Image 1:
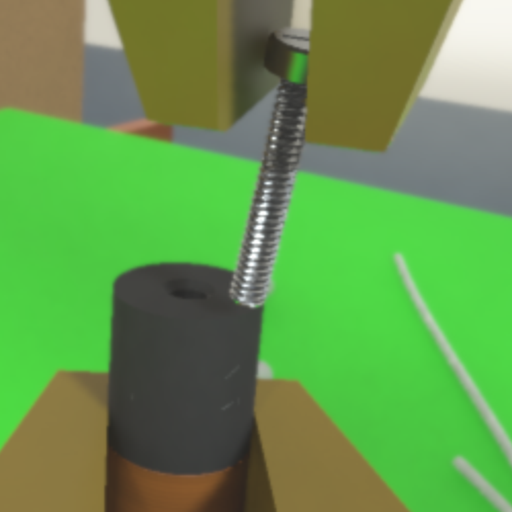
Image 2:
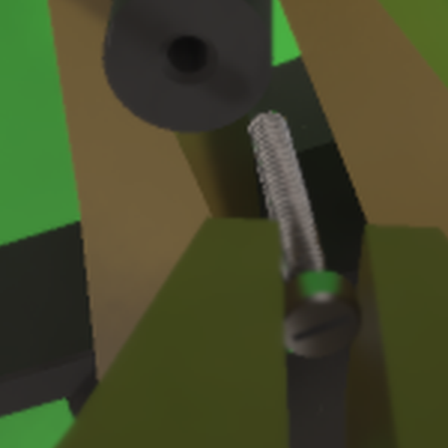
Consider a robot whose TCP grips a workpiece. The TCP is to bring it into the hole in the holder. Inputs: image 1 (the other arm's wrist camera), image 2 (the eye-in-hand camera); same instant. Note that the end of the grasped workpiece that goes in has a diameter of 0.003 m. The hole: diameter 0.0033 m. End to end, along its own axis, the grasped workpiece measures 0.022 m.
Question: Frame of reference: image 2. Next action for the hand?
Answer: Swing the workpiece's rear end 9° left and 7° closer to the camera, pivoting on its leading end. Shift the workpiece 6.4 mm left and 4.5 mm closer to the camera. Then push it straight in.
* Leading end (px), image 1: (246, 298)
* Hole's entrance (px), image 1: (188, 288)
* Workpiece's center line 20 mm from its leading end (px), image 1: (304, 61)
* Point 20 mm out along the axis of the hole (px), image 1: (205, 59)
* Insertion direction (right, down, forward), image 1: [-0.05, 0.95, 0.31]
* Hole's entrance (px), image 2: (188, 58)
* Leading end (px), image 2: (267, 125)
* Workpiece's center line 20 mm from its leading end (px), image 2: (315, 310)
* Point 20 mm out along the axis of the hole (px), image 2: (174, 202)
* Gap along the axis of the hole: 2.1 mm
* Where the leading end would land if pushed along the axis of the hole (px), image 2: (267, 112)
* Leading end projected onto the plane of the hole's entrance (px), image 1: (244, 321)

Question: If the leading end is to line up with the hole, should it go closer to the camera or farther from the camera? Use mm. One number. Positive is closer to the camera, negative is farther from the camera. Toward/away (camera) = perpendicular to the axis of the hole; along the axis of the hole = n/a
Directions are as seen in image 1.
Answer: -6.1

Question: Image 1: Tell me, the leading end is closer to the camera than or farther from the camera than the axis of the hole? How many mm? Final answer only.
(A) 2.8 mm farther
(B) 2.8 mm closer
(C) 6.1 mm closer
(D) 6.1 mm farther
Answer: C
